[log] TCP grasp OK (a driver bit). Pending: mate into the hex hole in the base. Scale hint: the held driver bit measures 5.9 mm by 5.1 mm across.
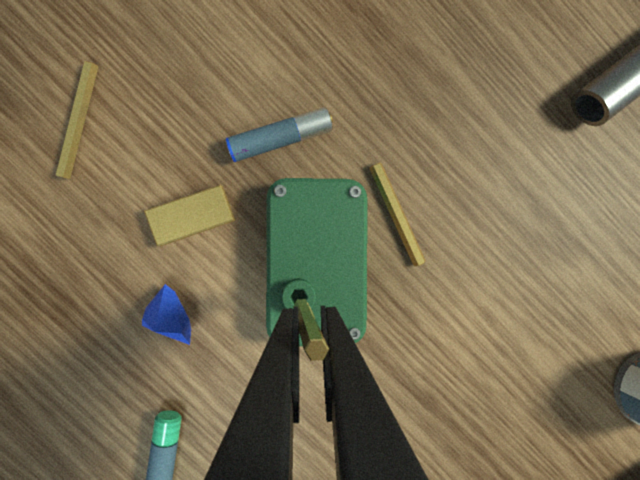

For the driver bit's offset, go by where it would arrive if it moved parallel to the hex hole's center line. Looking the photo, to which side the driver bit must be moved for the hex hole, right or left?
Left
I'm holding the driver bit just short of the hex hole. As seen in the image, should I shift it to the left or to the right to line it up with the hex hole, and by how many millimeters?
To the left, 1 mm
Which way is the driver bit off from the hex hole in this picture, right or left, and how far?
Right, 1 mm
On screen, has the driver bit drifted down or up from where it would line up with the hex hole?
Down
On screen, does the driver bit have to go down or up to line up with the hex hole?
Up
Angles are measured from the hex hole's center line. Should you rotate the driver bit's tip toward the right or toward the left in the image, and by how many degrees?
Toward the right, 2°
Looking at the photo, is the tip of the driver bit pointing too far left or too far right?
It's pointing too far left.
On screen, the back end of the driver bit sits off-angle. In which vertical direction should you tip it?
Up
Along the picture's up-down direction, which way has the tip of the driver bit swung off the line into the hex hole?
Upward
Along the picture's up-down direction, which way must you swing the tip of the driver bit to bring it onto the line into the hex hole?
Downward
